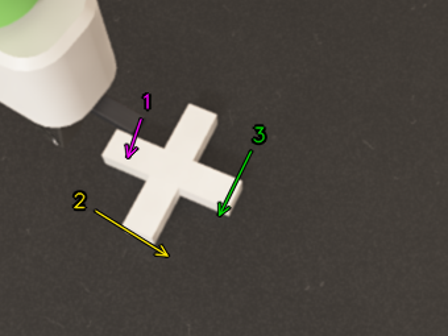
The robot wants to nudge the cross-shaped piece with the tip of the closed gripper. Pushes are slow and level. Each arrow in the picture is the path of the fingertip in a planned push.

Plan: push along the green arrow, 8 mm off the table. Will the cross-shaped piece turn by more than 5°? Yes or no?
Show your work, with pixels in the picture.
The push goes from [251, 151] to [219, 214].
In the picture, it goes mostly down.
The center of mass is at [172, 172].
The push's line passes right of the center of mass.
Pushing down, right of the center of mass, turns it clockwise.
Answer: Yes
